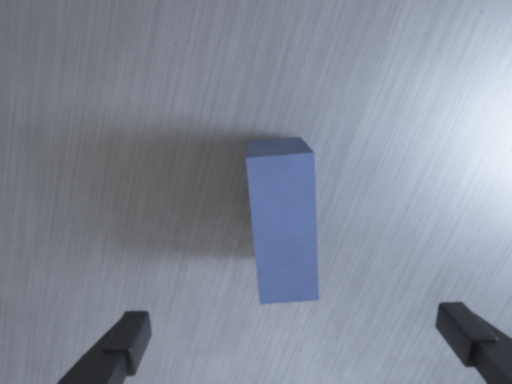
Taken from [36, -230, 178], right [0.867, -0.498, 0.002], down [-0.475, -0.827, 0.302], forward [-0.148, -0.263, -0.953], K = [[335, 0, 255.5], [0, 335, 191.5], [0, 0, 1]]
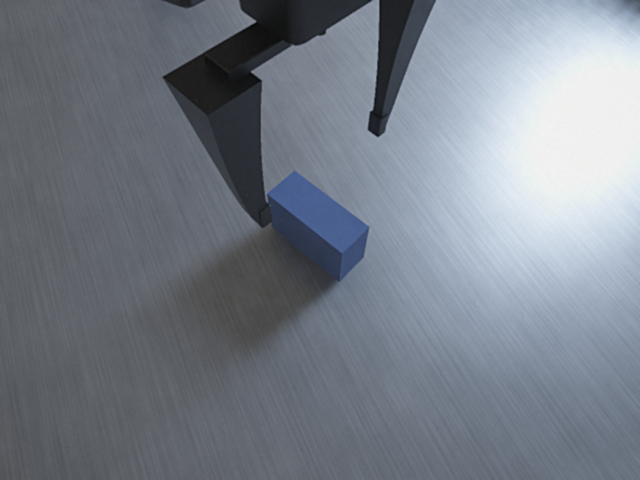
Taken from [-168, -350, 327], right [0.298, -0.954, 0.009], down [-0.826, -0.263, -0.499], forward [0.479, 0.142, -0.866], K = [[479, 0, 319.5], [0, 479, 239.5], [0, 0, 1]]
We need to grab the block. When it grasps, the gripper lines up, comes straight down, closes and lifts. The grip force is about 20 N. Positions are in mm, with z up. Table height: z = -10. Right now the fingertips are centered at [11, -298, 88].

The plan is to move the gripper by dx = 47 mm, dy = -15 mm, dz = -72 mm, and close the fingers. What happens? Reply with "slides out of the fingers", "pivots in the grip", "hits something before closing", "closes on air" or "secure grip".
hits something before closing
